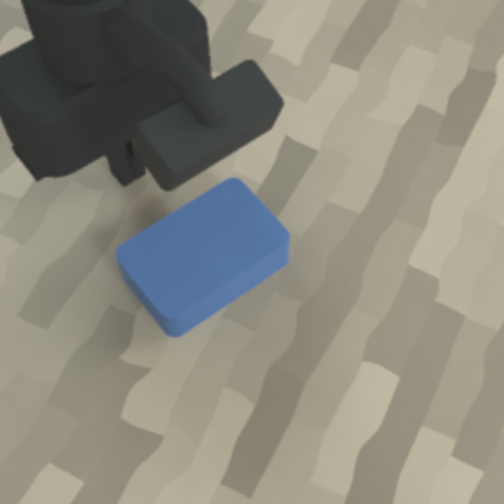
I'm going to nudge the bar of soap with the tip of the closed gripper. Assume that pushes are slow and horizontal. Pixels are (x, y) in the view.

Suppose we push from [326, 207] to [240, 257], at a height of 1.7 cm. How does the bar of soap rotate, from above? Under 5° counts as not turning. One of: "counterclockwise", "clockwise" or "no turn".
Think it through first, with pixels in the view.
In the view, it goes mostly left.
The center of mass is at [204, 255]. Projected to the push's height, it's at [204, 250].
The push's line passes below the center of mass.
Pushing left, below the center of mass, turns it clockwise.
Answer: clockwise
